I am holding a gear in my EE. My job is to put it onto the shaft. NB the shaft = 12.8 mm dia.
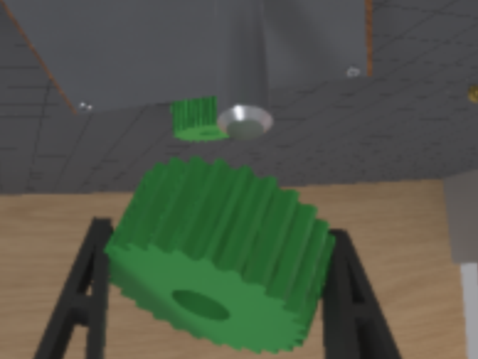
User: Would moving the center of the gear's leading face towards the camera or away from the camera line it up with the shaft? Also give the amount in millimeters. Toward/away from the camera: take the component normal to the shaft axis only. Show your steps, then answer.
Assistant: Leading end at (235, 222), shaft at (245, 129)
Gap along the axis ≈ 19.4 mm
Pushed straight on, it lands at (233, 150)
Its miss has a component of 20.2 px away from the camera
Scale that way ≈ 2.31 px/mm
Offset = 20.2 / 2.31 = 8.7 mm
=> 8.7 mm towards

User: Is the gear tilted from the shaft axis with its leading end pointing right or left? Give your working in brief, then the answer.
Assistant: Leading end at (235, 222)
20 mm back along its center line: (203, 299)
If it were straight, that would be at (236, 307)
The difference has a component of 33.2 px left
At about 4.74 px/mm, that's 33.2 / 4.74 = 7.0 mm
Its back end leans asin(7.0 / 20) = 20° that way, so its leading end points right
=> right

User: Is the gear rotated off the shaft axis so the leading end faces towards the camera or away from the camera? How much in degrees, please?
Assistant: 6° away

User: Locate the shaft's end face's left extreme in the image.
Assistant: (226, 130)

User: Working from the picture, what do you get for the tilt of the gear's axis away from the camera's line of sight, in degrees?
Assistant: 61

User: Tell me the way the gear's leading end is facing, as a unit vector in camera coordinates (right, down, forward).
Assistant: [0.37, -0.73, 0.58]

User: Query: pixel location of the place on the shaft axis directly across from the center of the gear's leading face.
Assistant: (247, 205)

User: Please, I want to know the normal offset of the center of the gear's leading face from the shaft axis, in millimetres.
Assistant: 9.2
